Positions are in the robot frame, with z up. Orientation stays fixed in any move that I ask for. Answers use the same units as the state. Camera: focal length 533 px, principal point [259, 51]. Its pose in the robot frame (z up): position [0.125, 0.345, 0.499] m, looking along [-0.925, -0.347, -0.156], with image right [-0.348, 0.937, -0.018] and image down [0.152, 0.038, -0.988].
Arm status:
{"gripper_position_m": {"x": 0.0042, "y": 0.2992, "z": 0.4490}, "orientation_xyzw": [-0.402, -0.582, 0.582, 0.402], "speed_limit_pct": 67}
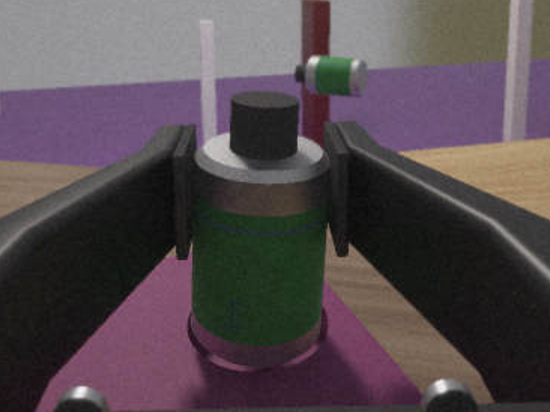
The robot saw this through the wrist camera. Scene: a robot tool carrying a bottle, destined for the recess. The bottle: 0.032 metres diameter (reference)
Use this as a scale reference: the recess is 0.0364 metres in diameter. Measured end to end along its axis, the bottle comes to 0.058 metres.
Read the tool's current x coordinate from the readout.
0.0042 m
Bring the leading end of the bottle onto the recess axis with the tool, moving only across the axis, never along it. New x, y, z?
{"x": -0.0007, "y": 0.2978, "z": 0.4490}
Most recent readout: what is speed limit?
67%
